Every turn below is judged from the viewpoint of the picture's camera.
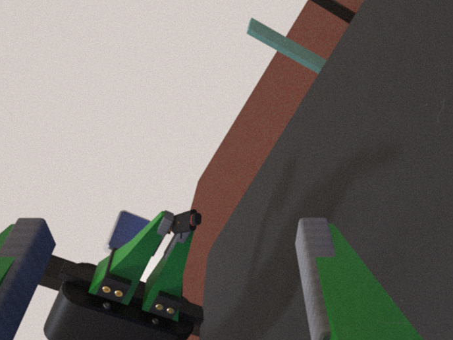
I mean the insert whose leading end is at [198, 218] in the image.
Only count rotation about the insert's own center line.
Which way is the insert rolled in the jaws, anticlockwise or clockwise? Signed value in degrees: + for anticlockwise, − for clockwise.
17
